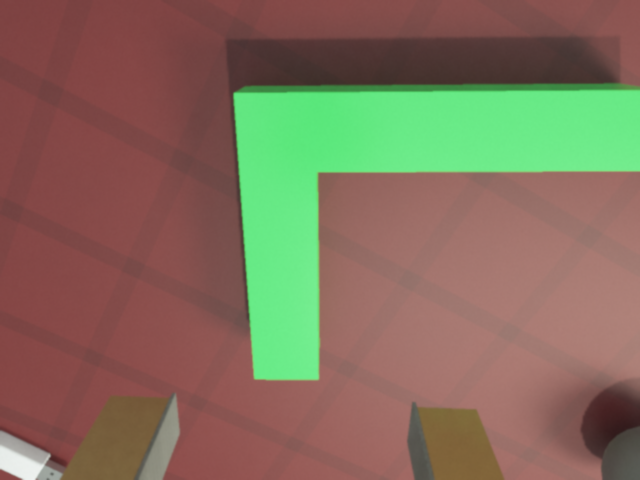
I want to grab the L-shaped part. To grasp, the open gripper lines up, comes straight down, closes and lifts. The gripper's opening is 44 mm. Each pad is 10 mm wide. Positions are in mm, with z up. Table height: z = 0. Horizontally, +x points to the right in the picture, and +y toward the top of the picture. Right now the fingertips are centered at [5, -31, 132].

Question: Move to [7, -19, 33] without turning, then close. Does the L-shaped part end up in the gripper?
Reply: No

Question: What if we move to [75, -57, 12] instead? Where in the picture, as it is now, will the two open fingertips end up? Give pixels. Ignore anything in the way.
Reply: [423, 267] and [524, 271]
